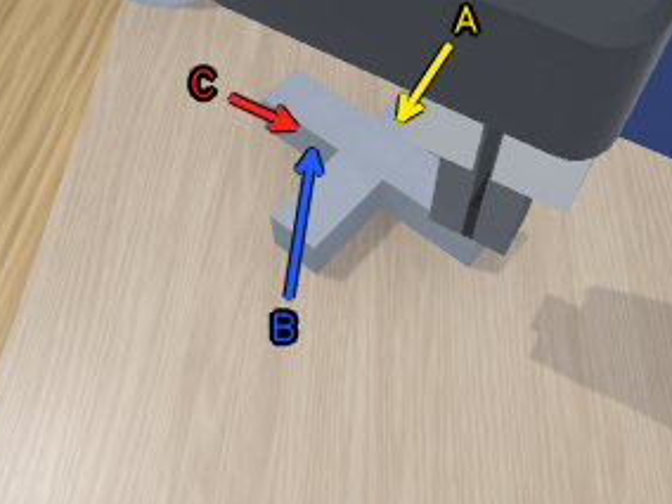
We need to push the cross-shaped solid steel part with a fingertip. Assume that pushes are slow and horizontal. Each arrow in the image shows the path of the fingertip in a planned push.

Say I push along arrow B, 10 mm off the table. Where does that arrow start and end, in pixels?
From (288, 296) to (312, 152)

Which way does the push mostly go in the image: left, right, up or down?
up

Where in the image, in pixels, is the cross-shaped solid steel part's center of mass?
(377, 162)

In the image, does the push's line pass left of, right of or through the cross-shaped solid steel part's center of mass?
Left of it

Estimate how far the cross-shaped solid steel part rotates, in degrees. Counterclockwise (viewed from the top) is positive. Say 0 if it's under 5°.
-29
